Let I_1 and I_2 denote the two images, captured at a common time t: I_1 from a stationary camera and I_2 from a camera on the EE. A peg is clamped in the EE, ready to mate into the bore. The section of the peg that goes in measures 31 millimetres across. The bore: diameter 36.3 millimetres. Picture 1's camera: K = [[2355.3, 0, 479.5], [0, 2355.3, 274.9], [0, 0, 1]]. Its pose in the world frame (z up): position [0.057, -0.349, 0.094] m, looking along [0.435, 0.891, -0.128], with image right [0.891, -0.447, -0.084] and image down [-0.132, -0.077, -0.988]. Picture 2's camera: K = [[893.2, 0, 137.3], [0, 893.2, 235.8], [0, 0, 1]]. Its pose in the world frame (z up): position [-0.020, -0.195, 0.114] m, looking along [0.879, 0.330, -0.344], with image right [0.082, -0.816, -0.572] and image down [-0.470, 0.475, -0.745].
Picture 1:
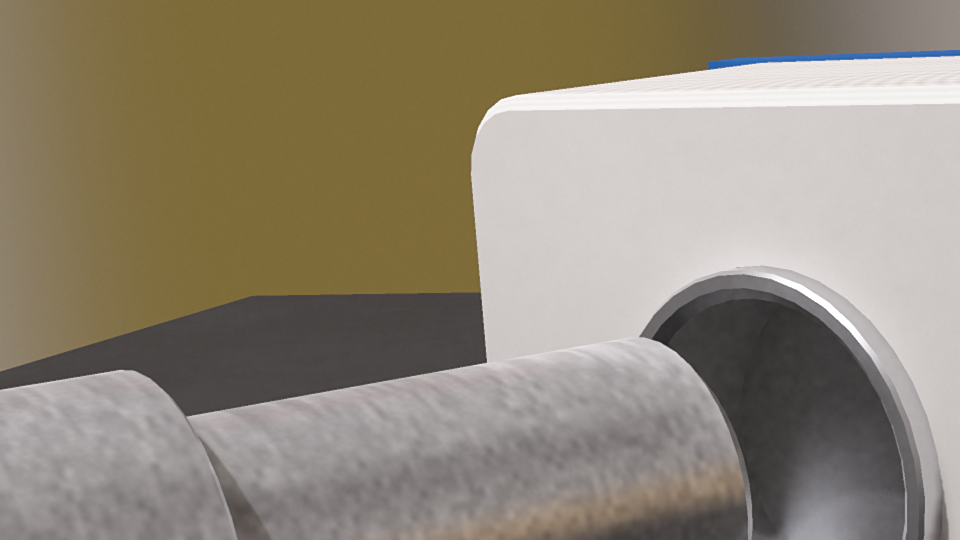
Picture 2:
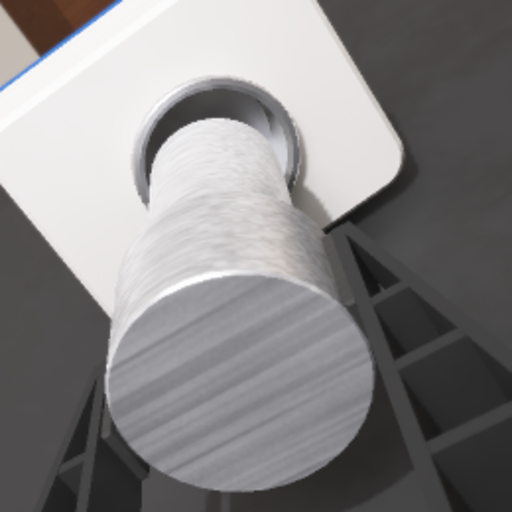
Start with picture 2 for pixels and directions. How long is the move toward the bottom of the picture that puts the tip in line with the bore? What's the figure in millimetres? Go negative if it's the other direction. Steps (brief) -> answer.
Tip at (215,177), bore at (217,162)
Gap along the axis ≈ 9.9 mm
Pushed straight in, it lands at (207,166)
Its miss has a component of 3.9 px toward the bottom of the picture
Scale that way ≈ 3.89 px/mm
Offset = 3.9 / 3.89 = 1.0 mm
Answer: -1.0

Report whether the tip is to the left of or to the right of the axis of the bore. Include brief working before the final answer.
Tip at (215,177), bore at (217,162)
Gap along the axis ≈ 9.9 mm
Pushed straight in, it lands at (207,166)
Its miss has a component of 9.9 px left
Scale that way ≈ 3.96 px/mm
Offset = 9.9 / 3.96 = 2.5 mm
Answer: Left

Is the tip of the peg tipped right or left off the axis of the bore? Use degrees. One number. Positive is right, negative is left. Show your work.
Tip at (215,177)
50 mm back along its center line: (227,279)
If it were straight, that would be at (270,252)
The difference has a component of 40.5 px left
At about 5.24 px/mm, that's 40.5 / 5.24 = 7.7 mm
Its back end leans asin(7.7 / 50) = 9° that way, so its tip points right
Answer: 9

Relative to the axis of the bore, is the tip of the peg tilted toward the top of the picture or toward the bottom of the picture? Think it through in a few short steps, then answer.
Tip at (215,177)
50 mm back along its center line: (227,279)
If it were straight, that would be at (270,252)
The difference has a component of 27.0 px toward the bottom of the picture
At about 4.97 px/mm, that's 27.0 / 4.97 = 5.4 mm
Its back end leans asin(5.4 / 50) = 6° that way, so its tip points toward the top of the picture
Answer: Up
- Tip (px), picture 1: (672,485)
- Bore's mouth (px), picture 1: (758,474)
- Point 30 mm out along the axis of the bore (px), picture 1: (544,538)
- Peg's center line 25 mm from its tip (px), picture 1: (458,532)
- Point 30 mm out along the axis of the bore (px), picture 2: (245,198)
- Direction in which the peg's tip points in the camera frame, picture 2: [0.03, -0.44, 0.90]
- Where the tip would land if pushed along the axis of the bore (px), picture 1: (739,465)

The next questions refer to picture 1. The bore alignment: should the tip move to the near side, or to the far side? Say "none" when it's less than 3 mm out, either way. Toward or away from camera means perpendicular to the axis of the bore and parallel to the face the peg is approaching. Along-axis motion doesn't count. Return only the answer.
none

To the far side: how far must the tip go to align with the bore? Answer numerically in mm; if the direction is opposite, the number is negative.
-2.3

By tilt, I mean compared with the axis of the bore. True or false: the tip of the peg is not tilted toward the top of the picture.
True
